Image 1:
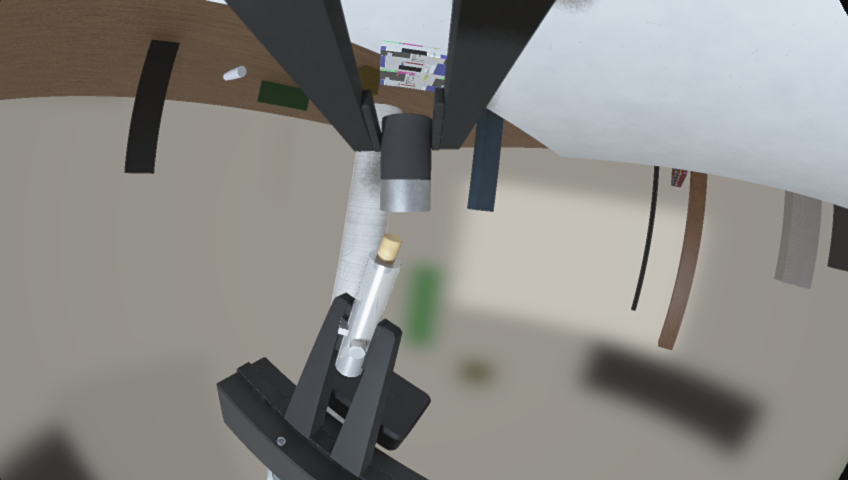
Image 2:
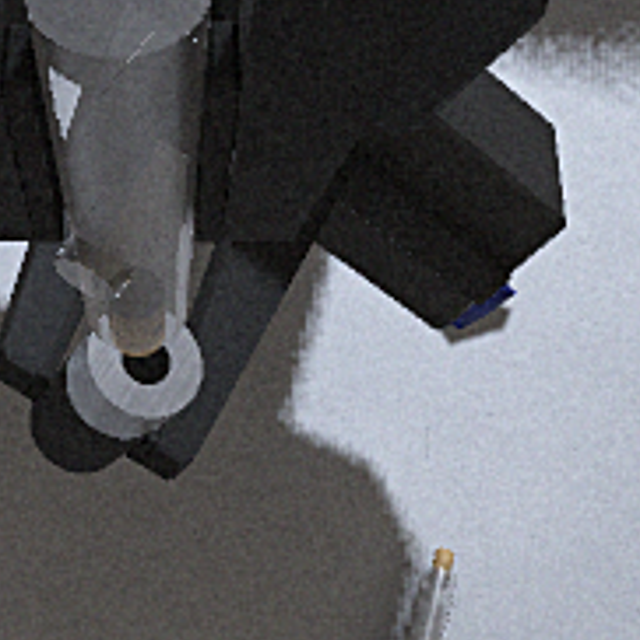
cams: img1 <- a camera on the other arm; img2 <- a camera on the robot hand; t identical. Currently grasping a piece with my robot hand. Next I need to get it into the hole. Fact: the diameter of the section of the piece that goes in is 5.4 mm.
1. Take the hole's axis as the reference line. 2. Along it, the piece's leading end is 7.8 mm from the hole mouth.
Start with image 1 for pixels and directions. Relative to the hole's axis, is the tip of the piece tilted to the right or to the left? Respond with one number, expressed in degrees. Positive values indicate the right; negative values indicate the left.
18.1
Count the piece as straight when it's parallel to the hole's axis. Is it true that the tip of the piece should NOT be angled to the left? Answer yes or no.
no
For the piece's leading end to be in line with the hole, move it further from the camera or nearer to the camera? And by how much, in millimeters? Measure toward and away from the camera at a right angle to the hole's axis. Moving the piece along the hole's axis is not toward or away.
2.2 mm nearer
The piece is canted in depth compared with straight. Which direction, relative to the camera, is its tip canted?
Toward the camera
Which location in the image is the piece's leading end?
x=393, y=237
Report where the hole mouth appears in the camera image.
x=405, y=210
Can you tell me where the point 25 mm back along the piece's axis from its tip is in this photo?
x=368, y=309
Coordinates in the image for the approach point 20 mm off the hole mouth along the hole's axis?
x=404, y=283
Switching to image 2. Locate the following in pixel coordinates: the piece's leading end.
x=137, y=332
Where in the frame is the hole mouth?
x=146, y=359
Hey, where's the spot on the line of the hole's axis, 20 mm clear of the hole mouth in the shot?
x=224, y=285
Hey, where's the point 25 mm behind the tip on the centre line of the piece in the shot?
x=130, y=215
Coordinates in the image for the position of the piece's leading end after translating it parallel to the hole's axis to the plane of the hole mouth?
x=112, y=359
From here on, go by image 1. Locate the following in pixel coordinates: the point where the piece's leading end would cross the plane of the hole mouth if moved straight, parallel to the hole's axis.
x=393, y=209
